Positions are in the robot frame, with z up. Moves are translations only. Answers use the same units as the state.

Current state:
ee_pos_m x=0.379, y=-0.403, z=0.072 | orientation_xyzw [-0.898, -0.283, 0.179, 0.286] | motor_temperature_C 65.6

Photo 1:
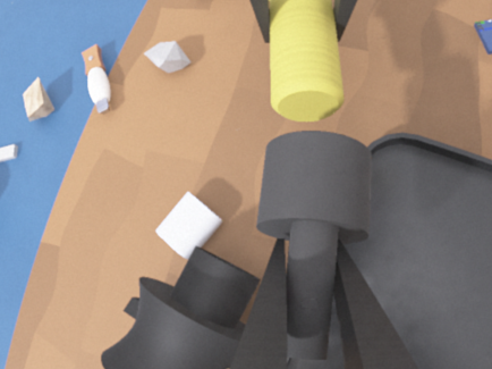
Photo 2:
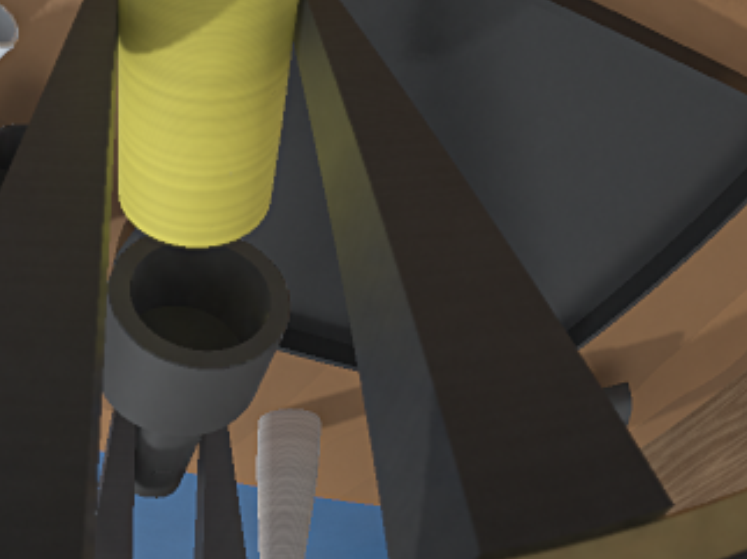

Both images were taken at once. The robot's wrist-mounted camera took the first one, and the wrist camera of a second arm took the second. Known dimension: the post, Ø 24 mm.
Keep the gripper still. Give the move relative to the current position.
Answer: x=0.000, y=0.000, z=0.000

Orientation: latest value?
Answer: [-0.898, -0.283, 0.179, 0.286]
